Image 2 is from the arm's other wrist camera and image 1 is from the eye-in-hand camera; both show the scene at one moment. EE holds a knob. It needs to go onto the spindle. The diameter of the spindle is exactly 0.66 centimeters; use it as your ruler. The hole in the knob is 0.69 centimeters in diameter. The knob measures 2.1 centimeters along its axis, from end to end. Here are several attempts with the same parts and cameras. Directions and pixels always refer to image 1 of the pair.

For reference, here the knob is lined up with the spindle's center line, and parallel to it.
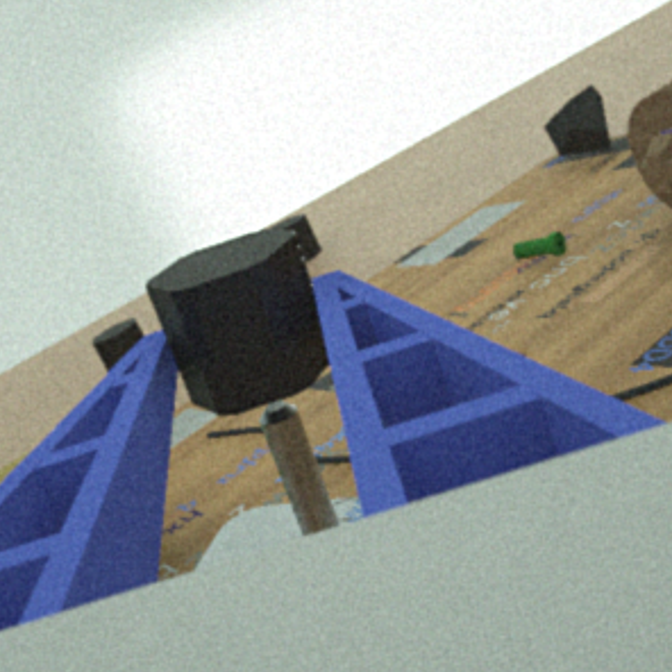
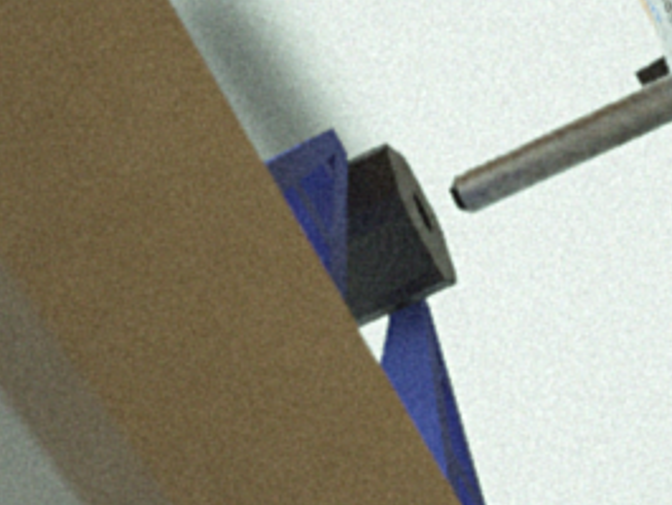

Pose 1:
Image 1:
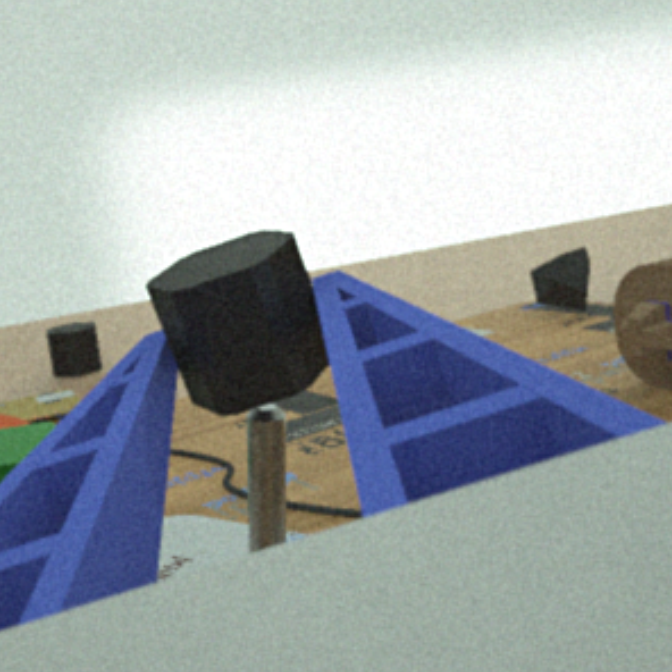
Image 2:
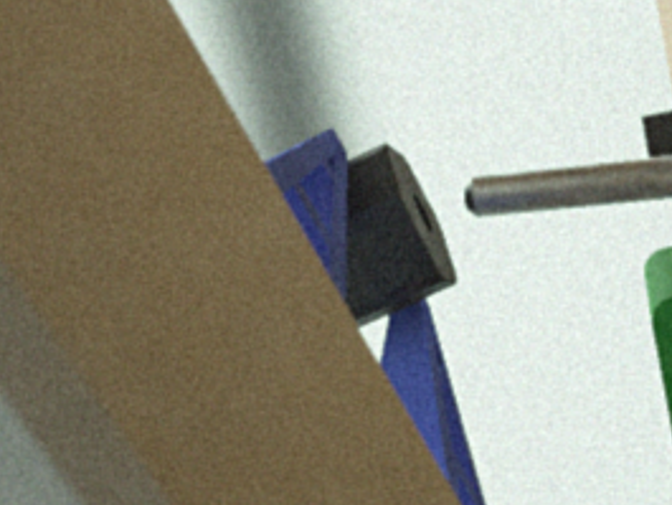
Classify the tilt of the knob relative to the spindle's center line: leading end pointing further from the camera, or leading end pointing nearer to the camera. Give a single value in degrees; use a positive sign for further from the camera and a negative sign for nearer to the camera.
5
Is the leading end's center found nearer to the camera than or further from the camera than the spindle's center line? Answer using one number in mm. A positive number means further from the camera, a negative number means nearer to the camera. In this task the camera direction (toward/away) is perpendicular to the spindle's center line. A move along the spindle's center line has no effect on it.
-4
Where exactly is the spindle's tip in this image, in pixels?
(265, 406)
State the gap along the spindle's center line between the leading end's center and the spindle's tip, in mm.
6
